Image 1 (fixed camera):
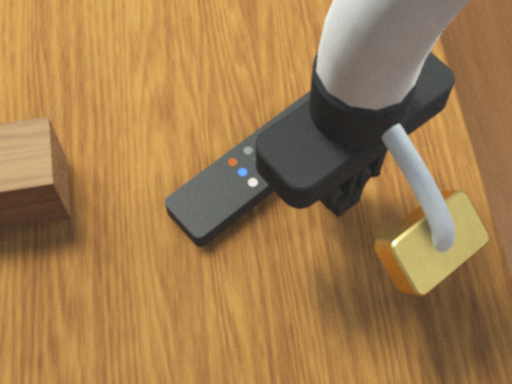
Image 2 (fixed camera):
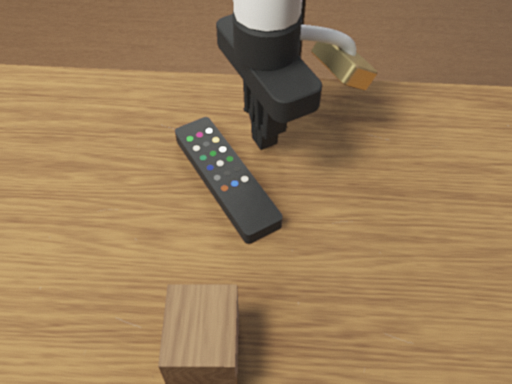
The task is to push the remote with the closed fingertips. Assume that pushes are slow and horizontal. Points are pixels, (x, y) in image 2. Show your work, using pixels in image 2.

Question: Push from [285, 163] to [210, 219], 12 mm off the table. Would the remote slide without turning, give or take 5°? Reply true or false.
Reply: Center of mass: [225, 175]
Looking along the push, its line passes 34 mm left of the center of mass.
Pushing on the left turns it clockwise.
Answer: false
